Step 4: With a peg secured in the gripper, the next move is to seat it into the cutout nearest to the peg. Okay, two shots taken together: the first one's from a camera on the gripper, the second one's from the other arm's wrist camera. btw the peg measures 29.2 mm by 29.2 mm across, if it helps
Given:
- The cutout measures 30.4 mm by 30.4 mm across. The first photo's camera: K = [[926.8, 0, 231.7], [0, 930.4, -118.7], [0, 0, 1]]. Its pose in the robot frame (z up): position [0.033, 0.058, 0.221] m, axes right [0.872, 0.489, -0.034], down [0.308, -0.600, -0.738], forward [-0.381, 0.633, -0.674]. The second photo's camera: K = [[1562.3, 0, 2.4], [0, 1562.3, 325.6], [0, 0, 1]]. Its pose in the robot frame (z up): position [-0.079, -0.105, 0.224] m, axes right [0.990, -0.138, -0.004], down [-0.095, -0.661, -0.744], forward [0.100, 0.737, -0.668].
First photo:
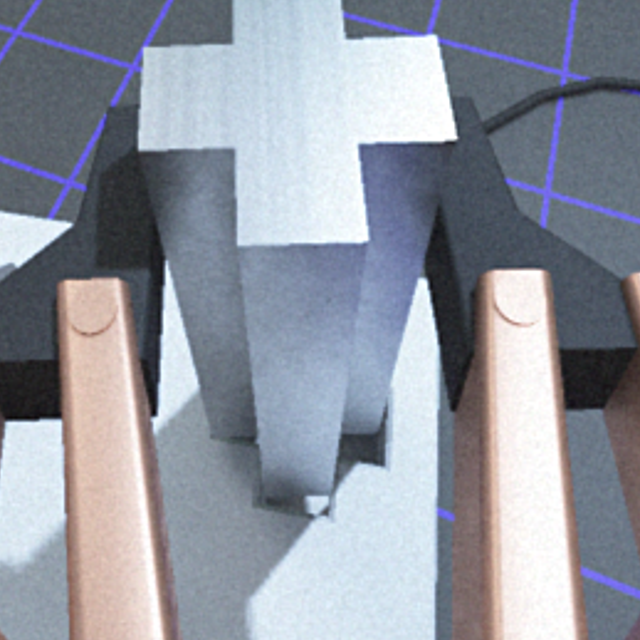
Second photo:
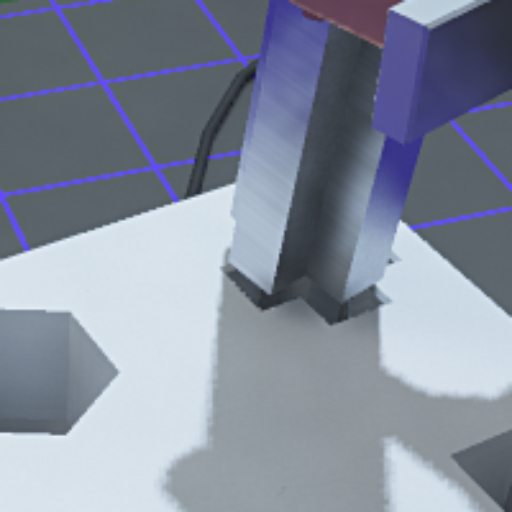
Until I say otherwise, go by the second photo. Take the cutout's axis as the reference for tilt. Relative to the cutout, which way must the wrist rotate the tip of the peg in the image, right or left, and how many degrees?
Right, 3.0 degrees

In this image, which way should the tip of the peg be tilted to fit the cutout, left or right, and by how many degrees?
Right, 3.0 degrees

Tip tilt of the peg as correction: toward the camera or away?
As correction, the tip should be tilted 3.5° toward the camera.

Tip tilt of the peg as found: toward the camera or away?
As found, the tip is tilted 3.5° away from the camera.

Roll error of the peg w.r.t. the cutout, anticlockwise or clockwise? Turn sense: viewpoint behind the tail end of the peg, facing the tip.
anticlockwise

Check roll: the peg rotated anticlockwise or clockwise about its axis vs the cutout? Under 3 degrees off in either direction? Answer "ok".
anticlockwise

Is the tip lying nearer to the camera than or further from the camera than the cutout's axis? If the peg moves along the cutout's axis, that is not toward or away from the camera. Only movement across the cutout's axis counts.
nearer

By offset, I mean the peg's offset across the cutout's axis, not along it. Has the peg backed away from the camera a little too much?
No
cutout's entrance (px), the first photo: [303, 412]
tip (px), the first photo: [292, 400]
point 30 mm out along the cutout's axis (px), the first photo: [307, 346]
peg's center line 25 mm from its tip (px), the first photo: [292, 357]
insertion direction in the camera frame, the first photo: [0.03, 0.74, 0.67]
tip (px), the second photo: [305, 246]
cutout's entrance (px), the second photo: [310, 264]
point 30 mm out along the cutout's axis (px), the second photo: [332, 133]
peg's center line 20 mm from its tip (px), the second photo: [324, 164]
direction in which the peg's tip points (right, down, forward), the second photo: [-0.03, 0.69, 0.72]
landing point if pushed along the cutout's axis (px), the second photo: [301, 267]
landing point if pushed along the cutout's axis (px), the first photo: [292, 410]

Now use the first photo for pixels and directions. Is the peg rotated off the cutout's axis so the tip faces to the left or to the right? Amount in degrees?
0.4 degrees right
